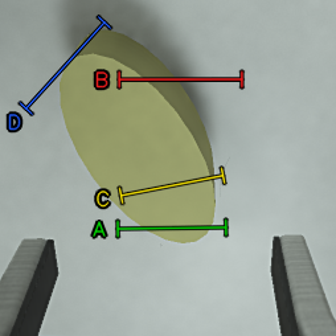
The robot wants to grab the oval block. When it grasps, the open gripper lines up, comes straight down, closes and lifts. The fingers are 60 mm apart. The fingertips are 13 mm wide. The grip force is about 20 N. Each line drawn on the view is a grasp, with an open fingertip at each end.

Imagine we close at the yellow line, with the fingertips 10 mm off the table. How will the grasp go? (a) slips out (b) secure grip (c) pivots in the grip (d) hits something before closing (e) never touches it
b
